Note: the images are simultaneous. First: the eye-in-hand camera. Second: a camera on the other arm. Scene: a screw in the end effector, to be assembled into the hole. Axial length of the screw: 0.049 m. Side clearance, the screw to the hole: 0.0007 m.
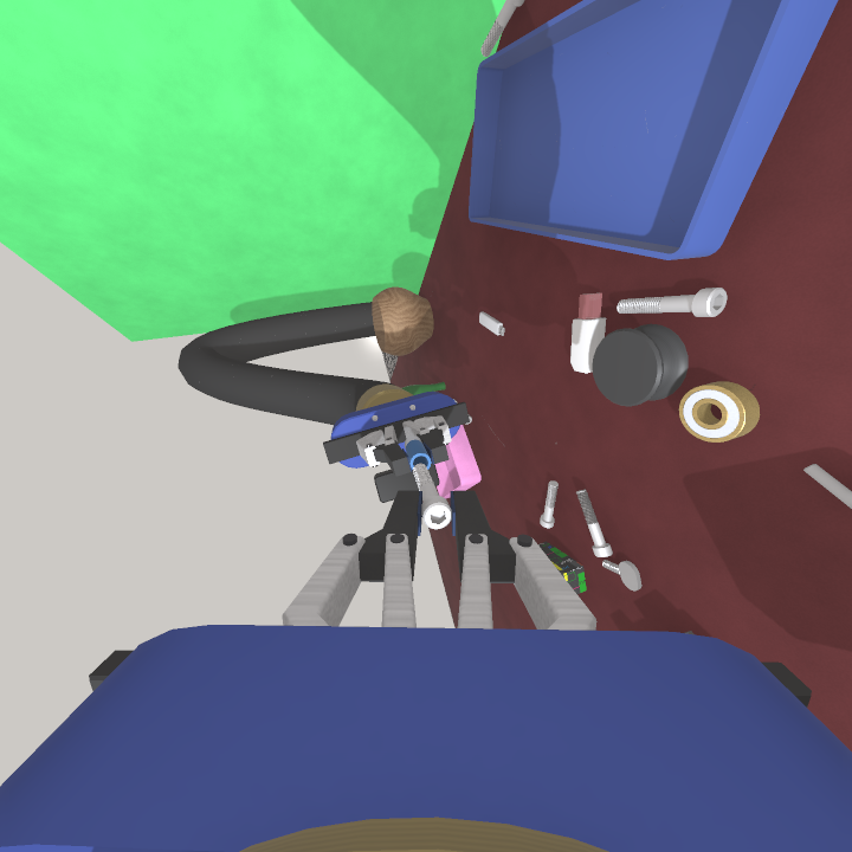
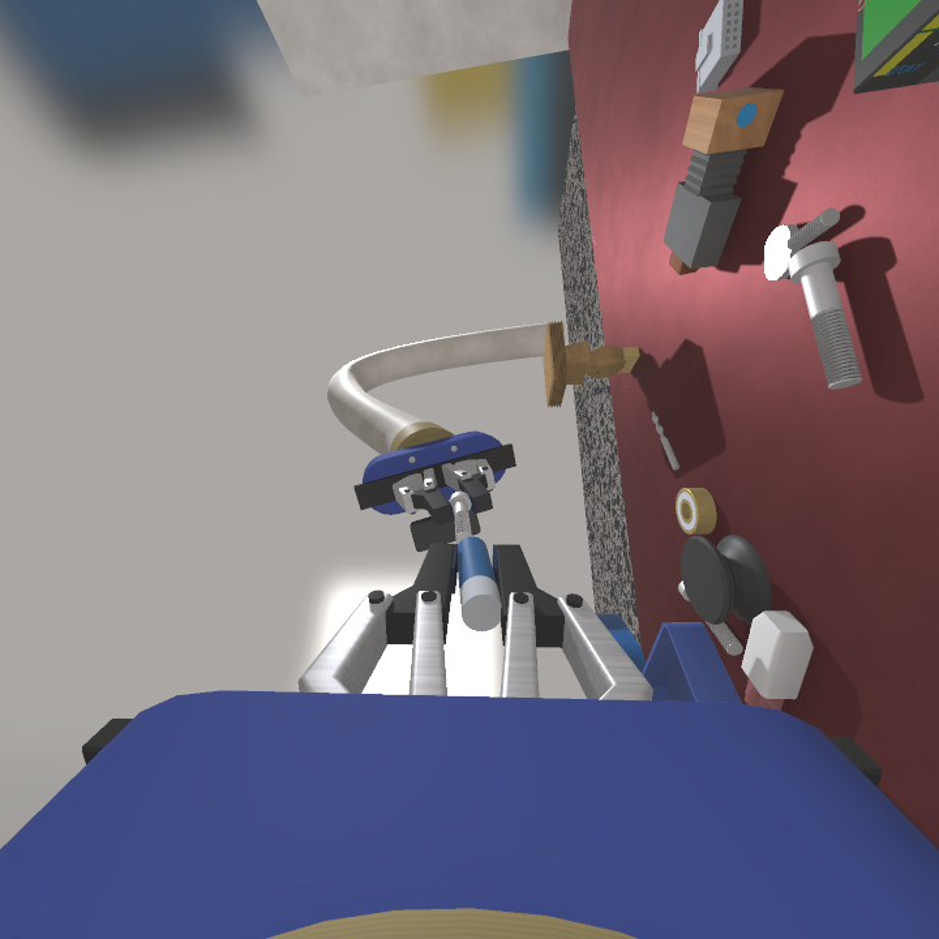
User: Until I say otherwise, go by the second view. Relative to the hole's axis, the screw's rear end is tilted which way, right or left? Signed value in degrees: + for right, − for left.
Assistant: 1

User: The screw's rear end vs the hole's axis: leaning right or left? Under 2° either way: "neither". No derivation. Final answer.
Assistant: neither
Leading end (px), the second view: (464,539)

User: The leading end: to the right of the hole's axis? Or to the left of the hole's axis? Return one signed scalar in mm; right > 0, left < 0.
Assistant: -3

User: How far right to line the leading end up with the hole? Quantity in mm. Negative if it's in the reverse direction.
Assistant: 3
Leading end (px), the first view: (419,469)
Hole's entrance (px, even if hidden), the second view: (471,550)
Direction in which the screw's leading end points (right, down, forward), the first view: [-0.17, -0.25, 0.95]
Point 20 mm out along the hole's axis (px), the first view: (425,475)
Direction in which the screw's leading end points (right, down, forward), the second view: [0.06, 0.27, -0.96]
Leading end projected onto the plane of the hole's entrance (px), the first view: (416,459)

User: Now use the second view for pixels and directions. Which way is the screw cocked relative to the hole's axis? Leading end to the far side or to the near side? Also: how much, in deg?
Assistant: 3° to the far side

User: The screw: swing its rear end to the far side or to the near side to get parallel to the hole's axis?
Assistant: Far side
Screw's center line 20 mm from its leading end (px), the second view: (462,521)

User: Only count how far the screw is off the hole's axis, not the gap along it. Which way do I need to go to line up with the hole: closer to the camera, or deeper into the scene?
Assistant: Closer to the camera.

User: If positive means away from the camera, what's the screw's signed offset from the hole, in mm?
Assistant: +3 mm
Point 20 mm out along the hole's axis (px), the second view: (468,531)
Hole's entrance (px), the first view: (420,463)
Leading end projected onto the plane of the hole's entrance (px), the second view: (466,557)
